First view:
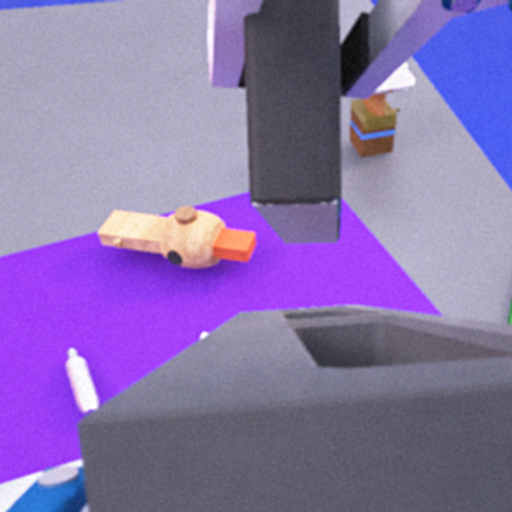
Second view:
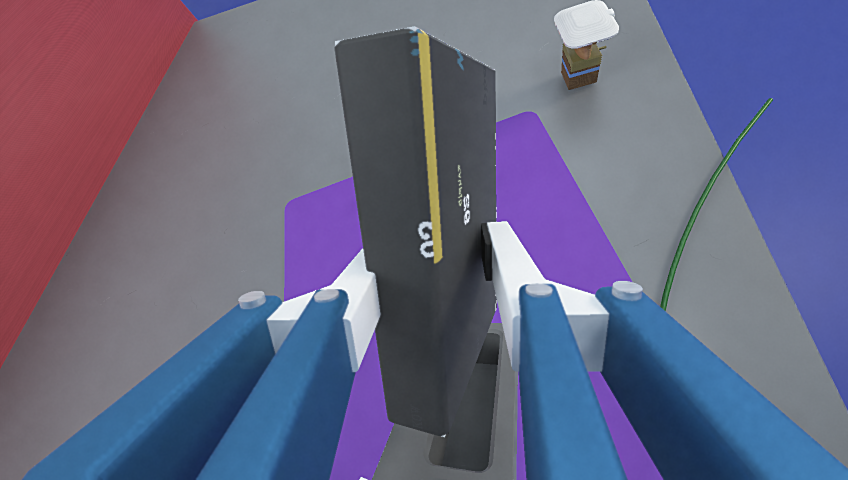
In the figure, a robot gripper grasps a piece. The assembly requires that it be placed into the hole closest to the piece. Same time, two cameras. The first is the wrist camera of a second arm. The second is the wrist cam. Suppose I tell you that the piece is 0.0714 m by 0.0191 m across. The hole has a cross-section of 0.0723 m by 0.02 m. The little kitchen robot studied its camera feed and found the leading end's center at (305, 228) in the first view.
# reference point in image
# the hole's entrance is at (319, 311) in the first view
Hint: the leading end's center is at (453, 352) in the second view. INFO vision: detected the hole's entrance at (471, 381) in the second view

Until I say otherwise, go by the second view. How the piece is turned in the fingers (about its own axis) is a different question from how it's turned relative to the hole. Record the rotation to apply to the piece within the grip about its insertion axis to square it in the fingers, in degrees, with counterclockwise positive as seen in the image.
+17.1°
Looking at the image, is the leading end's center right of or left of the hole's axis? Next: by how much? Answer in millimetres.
Left, 5.6 mm
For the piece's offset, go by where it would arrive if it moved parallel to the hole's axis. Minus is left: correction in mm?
5.6 mm
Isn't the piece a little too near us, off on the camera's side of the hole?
Yes
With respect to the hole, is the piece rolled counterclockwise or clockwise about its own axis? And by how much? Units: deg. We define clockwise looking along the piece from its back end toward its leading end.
Clockwise, 7.2 degrees
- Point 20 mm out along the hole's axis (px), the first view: (315, 241)
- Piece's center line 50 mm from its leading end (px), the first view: (300, 27)
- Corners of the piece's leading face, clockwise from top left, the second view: (459, 302), (495, 307), (444, 438), (388, 422)
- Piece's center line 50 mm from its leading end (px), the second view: (446, 222)
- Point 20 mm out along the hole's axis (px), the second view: (467, 341)
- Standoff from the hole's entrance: 22.7 mm
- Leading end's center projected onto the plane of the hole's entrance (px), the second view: (459, 399)
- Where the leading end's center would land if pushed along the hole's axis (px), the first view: (310, 313)
